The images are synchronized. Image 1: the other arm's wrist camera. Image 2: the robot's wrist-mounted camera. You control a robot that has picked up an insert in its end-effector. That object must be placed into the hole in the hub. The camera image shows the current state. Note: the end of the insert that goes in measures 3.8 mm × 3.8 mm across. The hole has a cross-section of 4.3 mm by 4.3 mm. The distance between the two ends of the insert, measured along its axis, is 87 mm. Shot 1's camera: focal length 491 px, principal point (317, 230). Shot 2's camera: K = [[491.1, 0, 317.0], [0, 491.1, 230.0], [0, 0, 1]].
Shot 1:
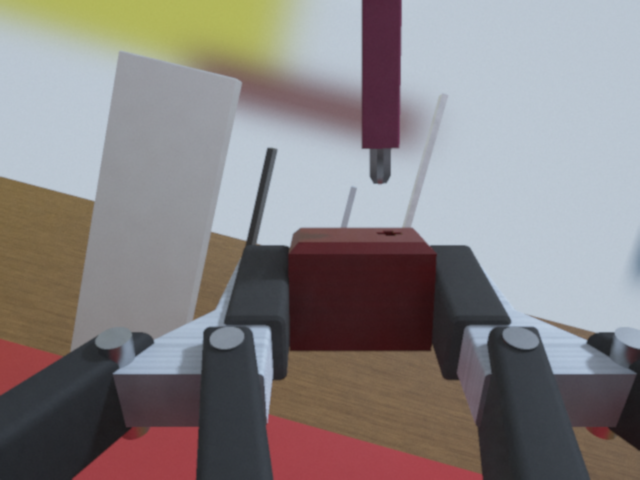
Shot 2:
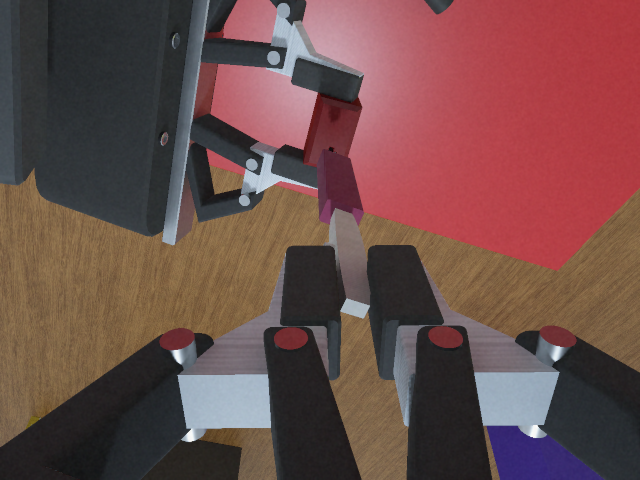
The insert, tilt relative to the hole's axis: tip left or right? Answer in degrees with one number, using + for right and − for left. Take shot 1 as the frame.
1
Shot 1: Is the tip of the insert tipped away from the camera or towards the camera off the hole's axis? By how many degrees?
0°
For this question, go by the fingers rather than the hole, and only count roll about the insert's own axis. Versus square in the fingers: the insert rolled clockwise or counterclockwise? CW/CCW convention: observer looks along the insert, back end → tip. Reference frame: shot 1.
clockwise
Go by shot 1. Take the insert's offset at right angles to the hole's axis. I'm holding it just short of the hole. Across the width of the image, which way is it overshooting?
To the left.
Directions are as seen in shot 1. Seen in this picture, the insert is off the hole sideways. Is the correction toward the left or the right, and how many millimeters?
Toward the right, 1.9 mm
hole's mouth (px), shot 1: (389, 233)
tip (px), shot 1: (379, 183)
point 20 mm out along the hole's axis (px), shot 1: (392, 119)
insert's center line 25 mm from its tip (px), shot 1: (381, 32)
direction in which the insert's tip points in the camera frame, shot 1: [0.02, 0.98, 0.22]
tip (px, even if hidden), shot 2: (332, 156)
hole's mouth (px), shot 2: (330, 153)
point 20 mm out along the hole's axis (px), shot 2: (332, 173)
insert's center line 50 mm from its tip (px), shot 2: (342, 219)
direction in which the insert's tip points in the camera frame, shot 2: [-0.02, -0.44, 0.90]
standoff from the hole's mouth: 9.0 mm
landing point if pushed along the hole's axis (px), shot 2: (331, 148)
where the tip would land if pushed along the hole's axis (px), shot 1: (378, 233)
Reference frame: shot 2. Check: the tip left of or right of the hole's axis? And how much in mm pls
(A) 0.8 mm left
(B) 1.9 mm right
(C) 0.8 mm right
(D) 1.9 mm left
C
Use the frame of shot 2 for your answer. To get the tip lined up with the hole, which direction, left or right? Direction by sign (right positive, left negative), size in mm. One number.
-0.8
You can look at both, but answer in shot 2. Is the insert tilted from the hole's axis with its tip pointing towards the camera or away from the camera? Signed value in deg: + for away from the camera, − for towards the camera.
1
